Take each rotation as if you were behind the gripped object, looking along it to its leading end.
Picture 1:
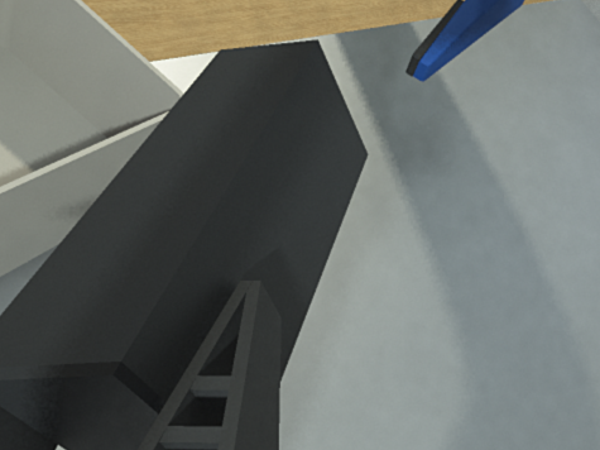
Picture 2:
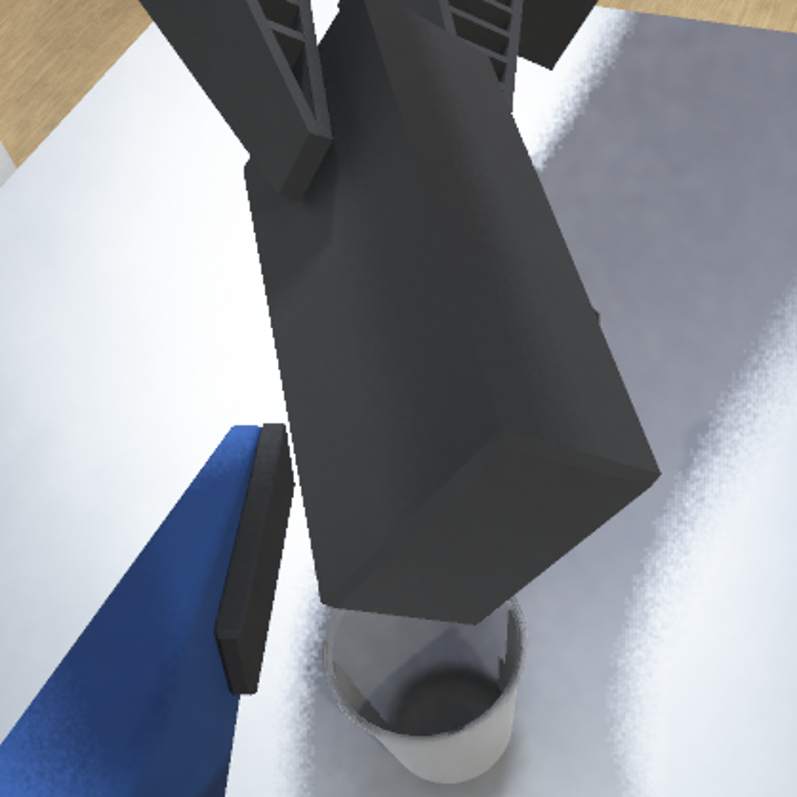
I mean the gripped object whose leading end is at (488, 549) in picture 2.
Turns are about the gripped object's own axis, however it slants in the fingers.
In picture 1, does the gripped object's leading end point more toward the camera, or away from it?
Away

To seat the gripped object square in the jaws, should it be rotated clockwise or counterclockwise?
Clockwise

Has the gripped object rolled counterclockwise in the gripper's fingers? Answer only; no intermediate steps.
Yes
